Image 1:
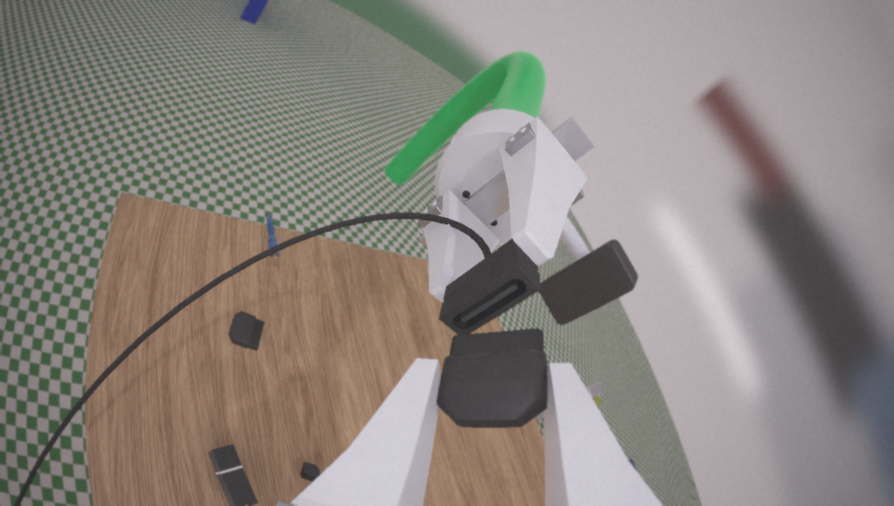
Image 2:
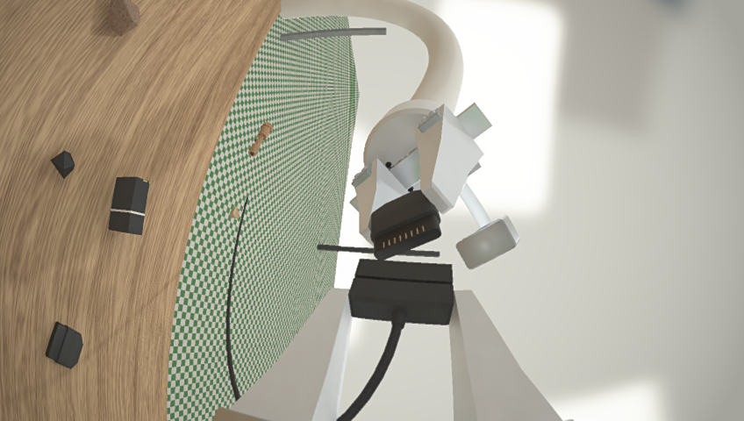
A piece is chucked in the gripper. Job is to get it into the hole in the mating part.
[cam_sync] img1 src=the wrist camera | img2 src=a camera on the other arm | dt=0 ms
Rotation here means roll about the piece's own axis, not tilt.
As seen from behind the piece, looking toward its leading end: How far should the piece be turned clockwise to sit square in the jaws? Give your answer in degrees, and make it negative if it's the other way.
14.8
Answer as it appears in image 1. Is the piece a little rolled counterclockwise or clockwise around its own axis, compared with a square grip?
counterclockwise
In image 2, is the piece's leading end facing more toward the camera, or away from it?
toward
